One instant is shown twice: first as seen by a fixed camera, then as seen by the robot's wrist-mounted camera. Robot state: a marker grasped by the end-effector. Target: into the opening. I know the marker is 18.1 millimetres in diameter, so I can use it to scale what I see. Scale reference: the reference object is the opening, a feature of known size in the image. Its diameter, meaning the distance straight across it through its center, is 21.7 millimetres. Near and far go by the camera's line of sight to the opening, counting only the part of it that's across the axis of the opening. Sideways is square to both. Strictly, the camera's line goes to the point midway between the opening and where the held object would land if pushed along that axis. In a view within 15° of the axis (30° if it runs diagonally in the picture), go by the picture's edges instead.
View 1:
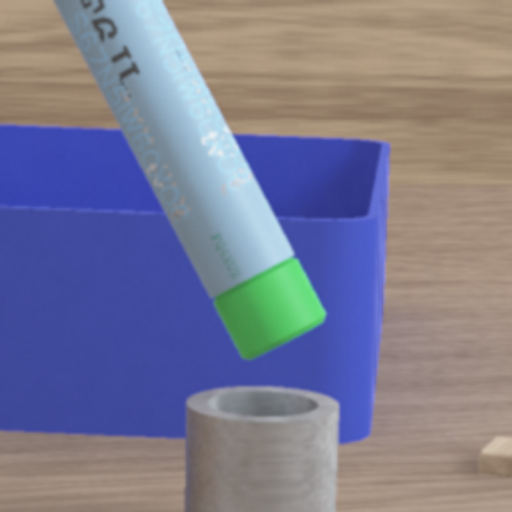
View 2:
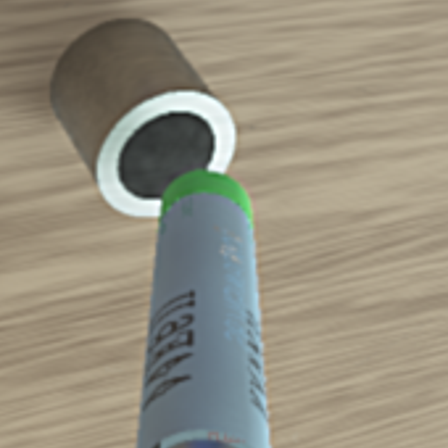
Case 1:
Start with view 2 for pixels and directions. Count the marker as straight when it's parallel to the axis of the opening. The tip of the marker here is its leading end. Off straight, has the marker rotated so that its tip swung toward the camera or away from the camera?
Away from the camera
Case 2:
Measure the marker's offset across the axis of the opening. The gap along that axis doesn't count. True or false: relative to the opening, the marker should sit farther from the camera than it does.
False
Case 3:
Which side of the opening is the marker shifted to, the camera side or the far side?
The far side, 5 mm.
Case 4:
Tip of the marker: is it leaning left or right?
Right.
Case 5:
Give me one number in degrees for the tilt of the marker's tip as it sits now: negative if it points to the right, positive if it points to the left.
-12°
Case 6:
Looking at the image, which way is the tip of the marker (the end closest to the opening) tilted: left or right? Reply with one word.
right
